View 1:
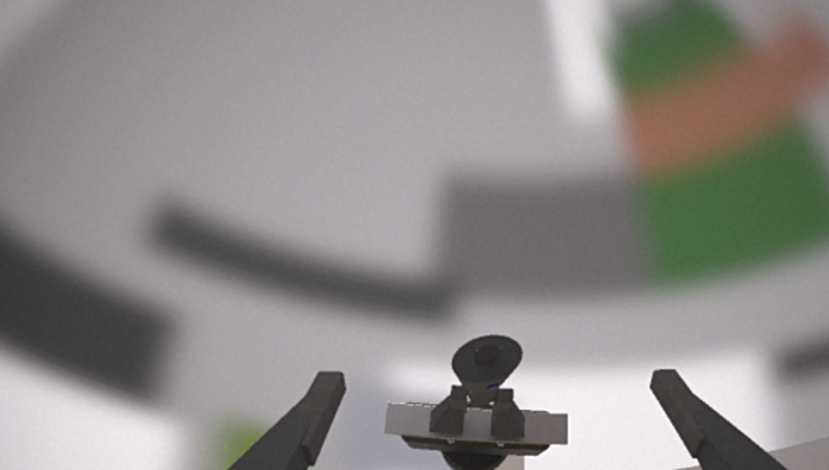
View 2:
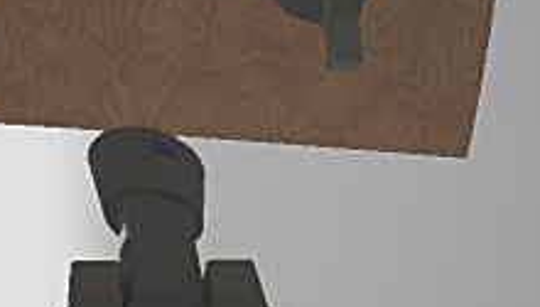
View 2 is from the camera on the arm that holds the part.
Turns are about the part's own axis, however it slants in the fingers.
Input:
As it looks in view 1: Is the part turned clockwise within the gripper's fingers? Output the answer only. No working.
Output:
No
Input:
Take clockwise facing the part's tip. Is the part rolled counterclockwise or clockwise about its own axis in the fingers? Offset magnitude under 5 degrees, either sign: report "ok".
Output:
Counterclockwise
